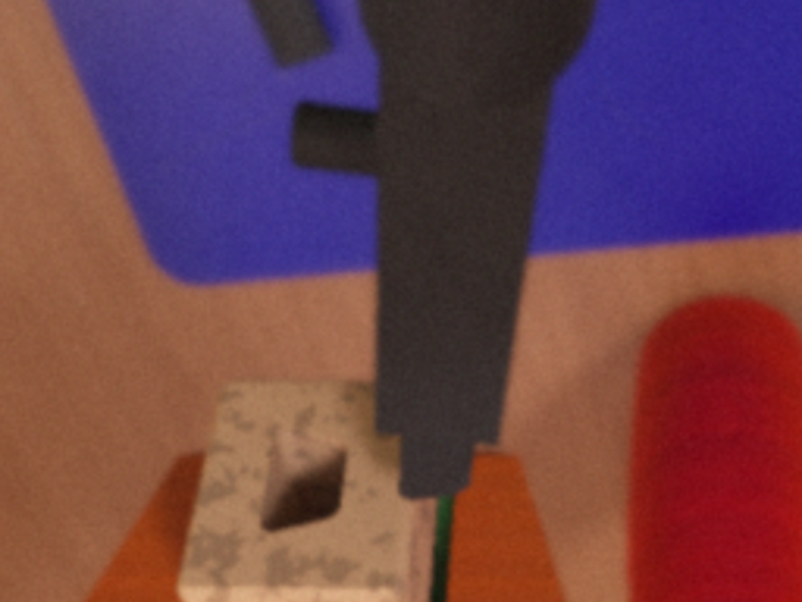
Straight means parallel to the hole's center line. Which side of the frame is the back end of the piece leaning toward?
Right

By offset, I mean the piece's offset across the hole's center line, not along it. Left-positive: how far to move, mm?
6.2 mm

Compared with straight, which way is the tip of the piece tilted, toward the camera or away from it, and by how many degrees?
Away from the camera, 2°

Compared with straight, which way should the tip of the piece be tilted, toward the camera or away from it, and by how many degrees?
Toward the camera, 2°

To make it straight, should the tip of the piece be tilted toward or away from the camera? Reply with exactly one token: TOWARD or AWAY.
TOWARD

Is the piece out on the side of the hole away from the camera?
No

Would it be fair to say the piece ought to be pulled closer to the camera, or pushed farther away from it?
pushed

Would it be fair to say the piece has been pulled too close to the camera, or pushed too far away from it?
pulled
